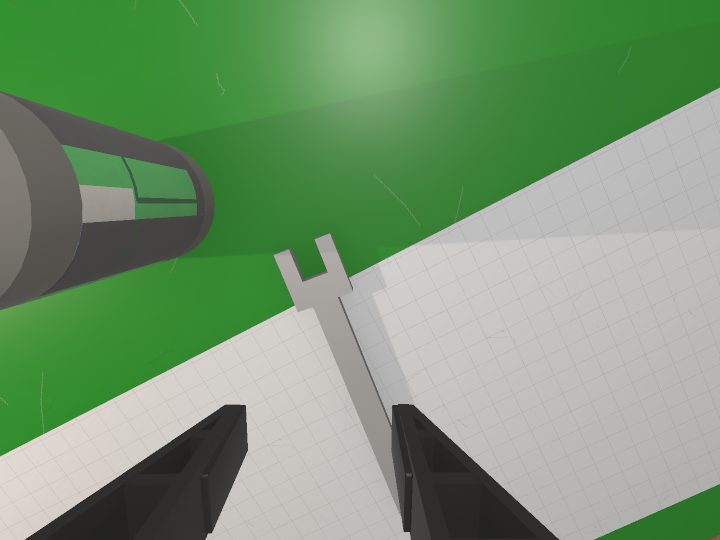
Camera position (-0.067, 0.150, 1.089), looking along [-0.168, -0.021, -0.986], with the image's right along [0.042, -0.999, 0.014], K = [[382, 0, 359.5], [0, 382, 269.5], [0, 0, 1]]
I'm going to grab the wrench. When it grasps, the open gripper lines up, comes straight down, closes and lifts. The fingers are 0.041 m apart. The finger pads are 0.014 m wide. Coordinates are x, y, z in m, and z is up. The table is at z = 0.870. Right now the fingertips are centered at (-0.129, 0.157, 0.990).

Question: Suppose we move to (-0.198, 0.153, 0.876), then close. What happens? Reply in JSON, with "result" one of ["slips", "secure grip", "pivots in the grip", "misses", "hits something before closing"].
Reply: {"result": "hits something before closing"}

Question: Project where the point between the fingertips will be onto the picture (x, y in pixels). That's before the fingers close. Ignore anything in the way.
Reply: (340, 423)

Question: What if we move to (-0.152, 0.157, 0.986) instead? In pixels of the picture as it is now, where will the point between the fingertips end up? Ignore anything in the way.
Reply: (318, 490)

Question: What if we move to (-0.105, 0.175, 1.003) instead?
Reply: (242, 361)
